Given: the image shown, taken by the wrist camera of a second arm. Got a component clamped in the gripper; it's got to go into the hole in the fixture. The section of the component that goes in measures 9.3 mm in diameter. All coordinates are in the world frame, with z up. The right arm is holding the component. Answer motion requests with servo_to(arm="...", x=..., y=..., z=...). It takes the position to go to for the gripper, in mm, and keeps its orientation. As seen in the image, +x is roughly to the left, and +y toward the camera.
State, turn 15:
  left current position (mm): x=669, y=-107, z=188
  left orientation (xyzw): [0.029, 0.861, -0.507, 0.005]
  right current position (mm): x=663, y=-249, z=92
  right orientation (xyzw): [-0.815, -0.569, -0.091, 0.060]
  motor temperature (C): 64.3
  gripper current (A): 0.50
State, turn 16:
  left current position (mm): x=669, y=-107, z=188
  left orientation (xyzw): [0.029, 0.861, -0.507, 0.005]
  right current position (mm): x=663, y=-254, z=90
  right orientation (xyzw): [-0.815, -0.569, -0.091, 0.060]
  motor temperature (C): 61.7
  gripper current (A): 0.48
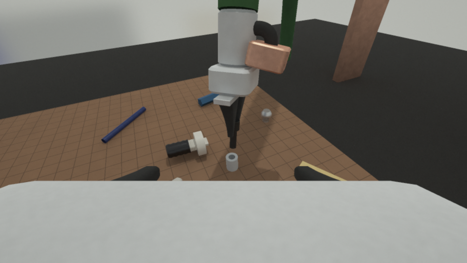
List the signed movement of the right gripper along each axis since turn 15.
x=0, y=-5, z=-2
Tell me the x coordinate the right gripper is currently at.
663
